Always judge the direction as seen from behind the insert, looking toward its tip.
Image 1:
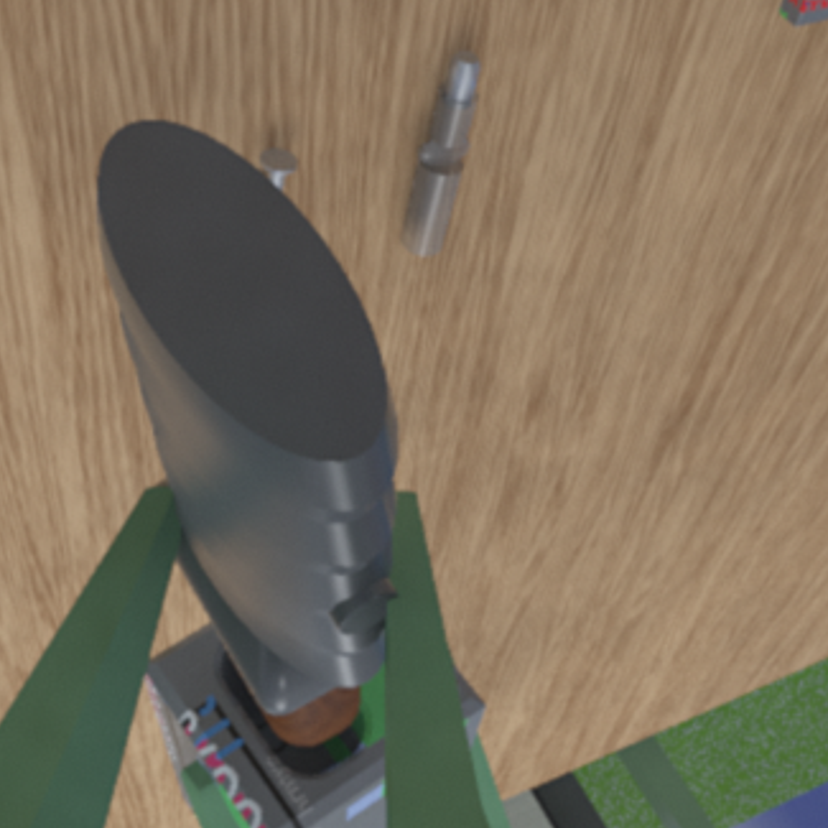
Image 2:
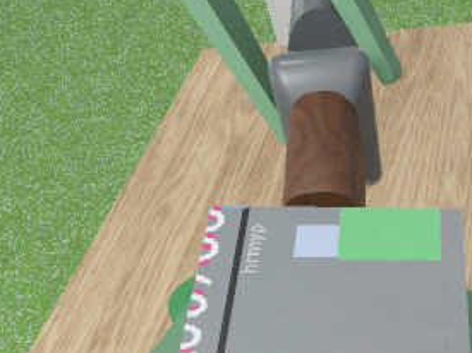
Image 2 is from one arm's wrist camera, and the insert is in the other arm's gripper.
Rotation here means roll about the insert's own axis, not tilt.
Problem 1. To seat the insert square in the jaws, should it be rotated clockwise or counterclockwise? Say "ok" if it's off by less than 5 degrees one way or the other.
clockwise
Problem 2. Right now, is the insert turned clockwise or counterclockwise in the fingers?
counterclockwise
